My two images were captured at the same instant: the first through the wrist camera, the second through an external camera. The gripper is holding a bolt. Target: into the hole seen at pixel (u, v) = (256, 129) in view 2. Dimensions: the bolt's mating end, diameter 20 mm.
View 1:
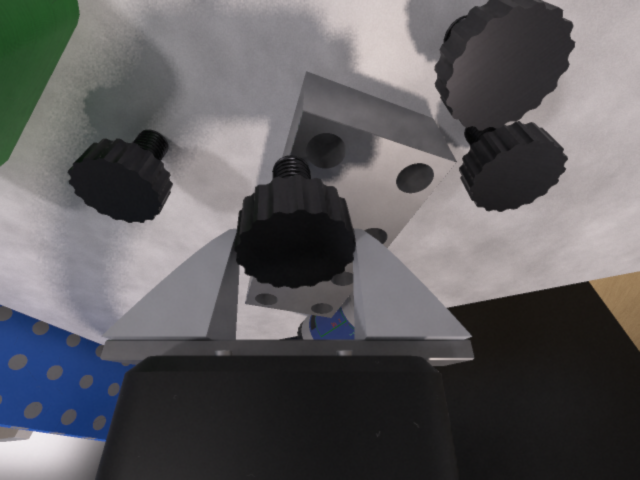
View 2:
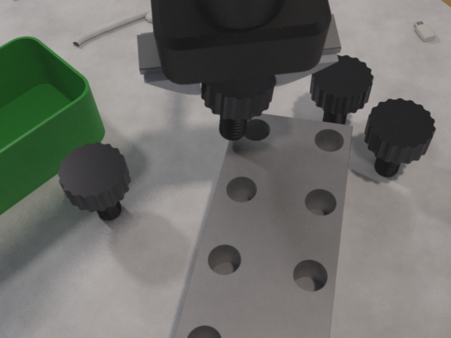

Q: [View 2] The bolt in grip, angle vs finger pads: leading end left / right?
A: Left

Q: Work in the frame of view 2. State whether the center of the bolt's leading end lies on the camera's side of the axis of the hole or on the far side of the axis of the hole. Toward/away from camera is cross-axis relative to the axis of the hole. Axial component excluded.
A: Camera's side

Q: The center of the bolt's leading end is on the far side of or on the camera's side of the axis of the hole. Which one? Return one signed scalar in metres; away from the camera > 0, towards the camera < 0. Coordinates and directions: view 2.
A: -0.0080

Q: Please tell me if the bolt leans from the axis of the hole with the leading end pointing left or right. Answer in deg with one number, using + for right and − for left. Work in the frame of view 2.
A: -6

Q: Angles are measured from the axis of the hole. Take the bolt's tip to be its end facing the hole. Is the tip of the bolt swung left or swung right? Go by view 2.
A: It's swung left.

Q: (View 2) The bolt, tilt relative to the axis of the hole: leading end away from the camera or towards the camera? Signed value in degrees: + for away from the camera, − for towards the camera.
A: -1

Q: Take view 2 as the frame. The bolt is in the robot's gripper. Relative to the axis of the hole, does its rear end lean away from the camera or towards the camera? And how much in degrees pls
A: 1 degree away
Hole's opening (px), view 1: (326, 151)
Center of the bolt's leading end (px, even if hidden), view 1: (291, 170)
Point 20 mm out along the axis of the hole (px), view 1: (326, 174)
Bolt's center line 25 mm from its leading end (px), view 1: (293, 201)
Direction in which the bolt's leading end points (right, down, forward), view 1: [-0.11, -0.74, 0.67]
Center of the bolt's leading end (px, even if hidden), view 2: (232, 131)
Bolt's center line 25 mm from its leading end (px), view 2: (234, 107)
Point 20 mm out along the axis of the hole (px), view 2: (256, 112)
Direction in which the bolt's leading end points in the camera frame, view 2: [-0.06, 0.60, 0.80]
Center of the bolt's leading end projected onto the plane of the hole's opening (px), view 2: (232, 138)
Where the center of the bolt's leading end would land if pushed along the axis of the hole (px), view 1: (292, 161)
